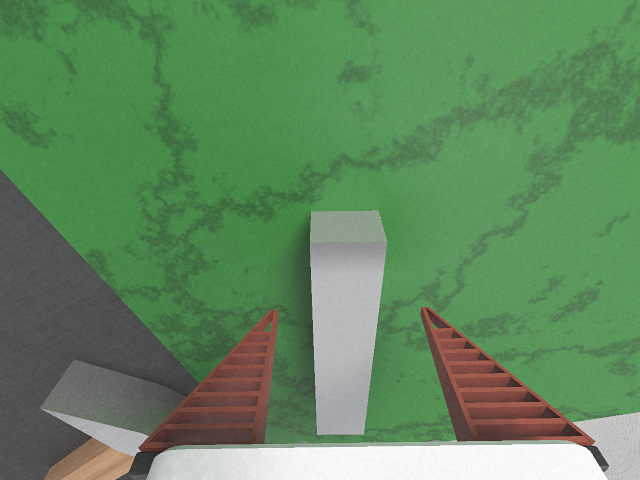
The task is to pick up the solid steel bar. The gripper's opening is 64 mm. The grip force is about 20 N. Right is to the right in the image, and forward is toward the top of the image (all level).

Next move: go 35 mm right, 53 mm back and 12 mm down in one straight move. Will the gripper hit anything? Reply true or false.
true
